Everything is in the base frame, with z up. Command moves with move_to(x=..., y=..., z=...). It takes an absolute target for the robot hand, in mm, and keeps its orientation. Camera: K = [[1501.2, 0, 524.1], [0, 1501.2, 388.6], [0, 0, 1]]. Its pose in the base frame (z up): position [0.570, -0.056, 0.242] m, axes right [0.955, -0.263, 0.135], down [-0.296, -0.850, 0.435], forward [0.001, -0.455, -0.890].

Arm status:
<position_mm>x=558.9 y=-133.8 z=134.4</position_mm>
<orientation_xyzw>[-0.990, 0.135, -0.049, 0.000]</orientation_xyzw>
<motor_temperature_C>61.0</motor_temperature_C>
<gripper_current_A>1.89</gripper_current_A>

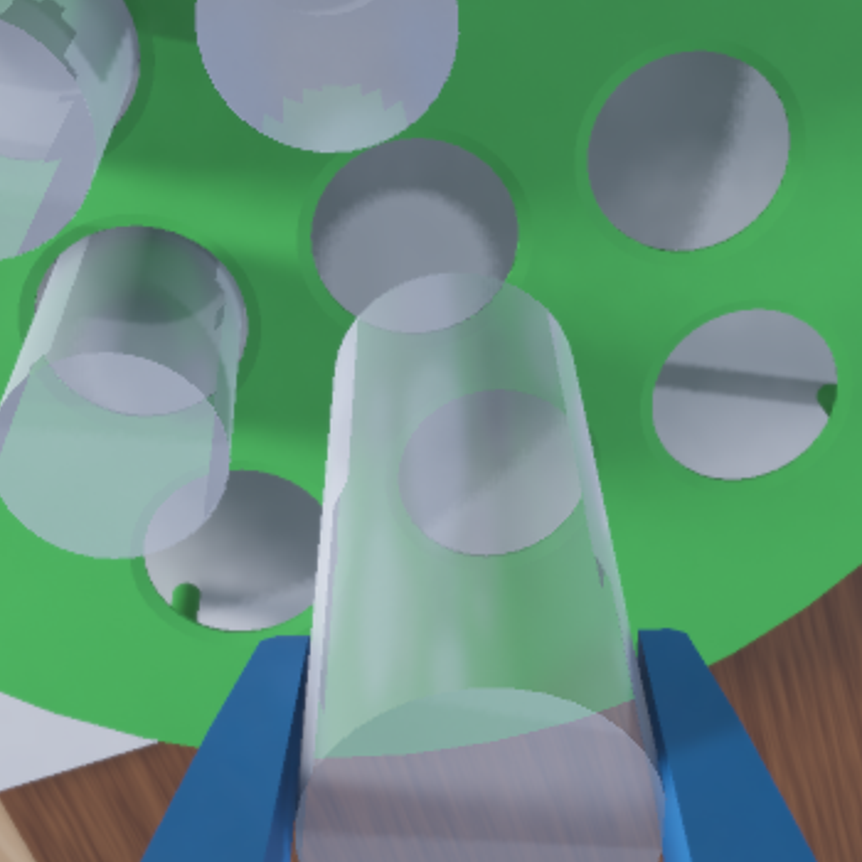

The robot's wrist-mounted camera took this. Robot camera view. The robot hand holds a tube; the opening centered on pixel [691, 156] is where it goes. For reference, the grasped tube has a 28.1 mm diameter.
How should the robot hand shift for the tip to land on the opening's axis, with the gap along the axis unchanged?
move_to(x=599.2, y=-132.7, z=134.4)
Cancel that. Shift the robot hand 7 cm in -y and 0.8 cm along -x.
move_to(x=550.9, y=-203.8, z=134.4)
